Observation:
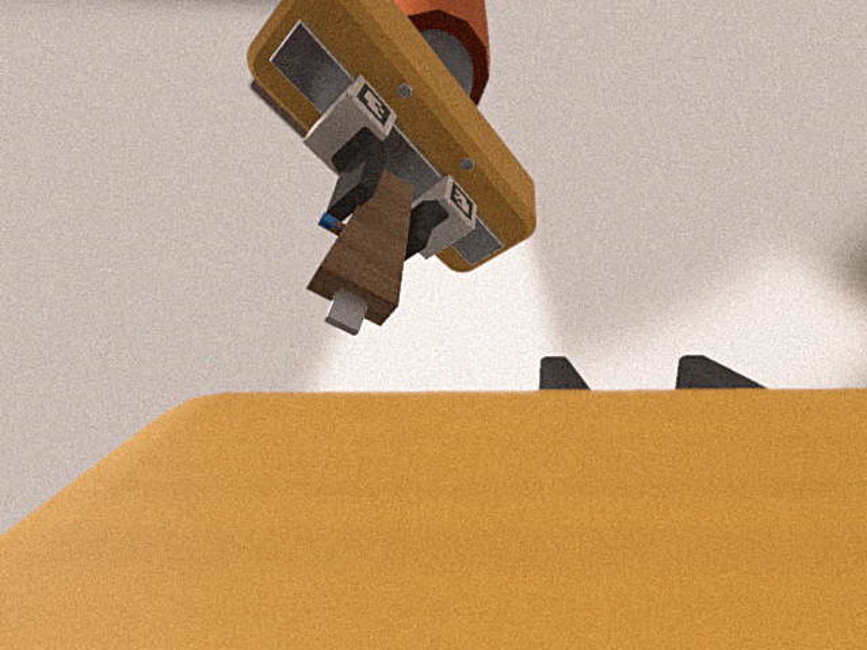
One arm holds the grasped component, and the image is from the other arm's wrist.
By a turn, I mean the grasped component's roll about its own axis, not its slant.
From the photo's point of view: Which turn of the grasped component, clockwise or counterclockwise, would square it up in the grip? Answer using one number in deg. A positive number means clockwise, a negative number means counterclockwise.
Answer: +15
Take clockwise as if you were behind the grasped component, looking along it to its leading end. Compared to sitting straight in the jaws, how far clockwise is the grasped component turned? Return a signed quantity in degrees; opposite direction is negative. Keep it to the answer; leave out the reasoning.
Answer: +15
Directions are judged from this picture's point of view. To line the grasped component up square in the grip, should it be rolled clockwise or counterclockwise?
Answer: clockwise
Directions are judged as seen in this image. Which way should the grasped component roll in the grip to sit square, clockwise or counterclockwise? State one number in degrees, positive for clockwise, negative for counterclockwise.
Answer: +15
